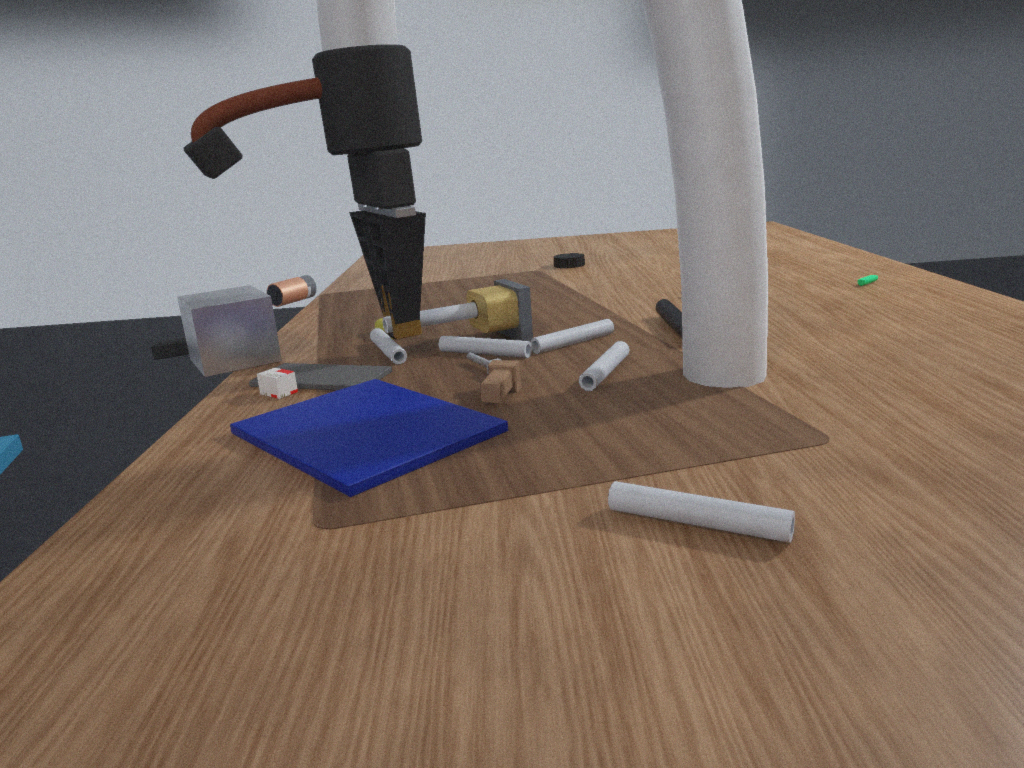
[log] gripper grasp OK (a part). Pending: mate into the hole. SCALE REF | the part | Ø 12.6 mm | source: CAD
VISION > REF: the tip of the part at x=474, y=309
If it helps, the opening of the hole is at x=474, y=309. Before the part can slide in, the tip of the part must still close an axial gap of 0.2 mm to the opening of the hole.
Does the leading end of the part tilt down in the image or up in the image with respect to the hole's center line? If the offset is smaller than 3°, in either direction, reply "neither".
neither

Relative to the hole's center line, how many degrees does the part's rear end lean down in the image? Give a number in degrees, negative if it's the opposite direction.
0

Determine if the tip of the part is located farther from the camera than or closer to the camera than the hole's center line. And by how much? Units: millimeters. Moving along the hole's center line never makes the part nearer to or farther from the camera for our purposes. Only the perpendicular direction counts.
Hard to tell from this view: probably between 7.0 mm closer and 3.0 mm farther. A closer look or another angle would help.

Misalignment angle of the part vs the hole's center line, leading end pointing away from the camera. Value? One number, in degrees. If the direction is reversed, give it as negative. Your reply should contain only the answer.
0
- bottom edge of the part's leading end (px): x=475, y=317
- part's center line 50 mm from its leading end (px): x=416, y=319
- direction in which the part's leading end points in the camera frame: [0.90, -0.20, 0.39]
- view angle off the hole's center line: 69°
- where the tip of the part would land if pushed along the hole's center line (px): x=474, y=309
